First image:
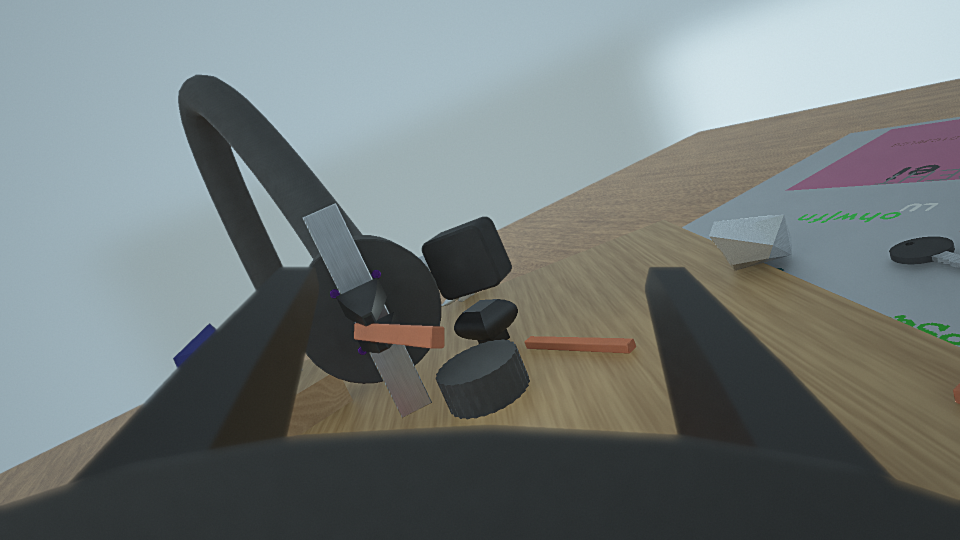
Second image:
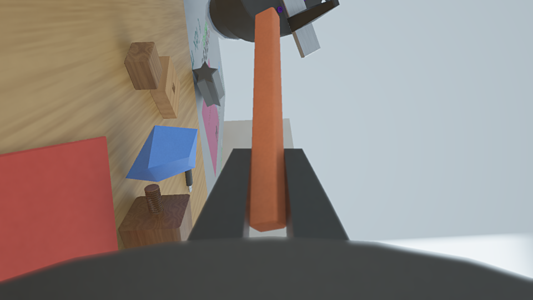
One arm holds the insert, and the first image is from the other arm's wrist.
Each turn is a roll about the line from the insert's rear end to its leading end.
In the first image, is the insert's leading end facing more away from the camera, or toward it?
toward
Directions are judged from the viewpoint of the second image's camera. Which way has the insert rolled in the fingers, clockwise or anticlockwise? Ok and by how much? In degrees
anticlockwise, 29°
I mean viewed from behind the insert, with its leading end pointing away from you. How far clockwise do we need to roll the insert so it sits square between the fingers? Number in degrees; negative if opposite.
29
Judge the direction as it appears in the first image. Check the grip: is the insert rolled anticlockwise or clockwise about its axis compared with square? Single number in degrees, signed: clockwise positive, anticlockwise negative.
29
